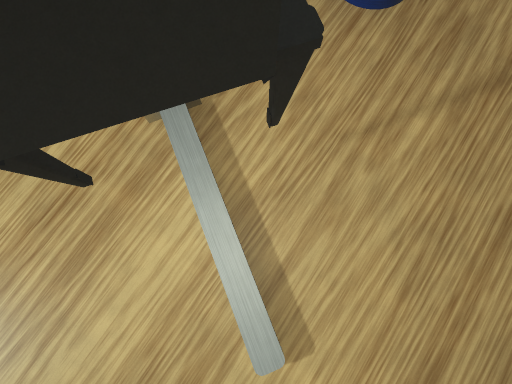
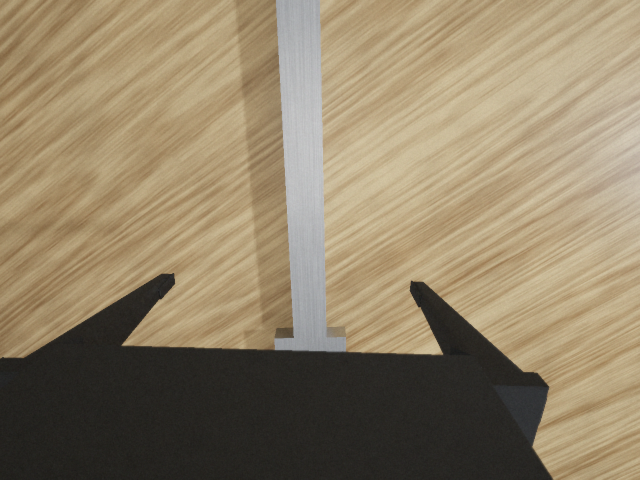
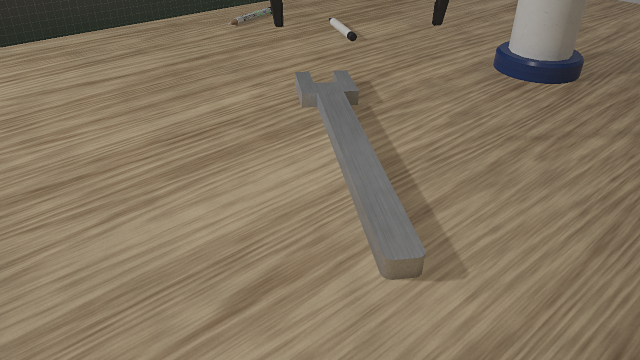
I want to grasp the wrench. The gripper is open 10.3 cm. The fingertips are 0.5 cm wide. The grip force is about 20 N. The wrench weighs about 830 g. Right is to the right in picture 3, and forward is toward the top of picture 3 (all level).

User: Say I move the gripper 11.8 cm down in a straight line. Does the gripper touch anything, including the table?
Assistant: Yes
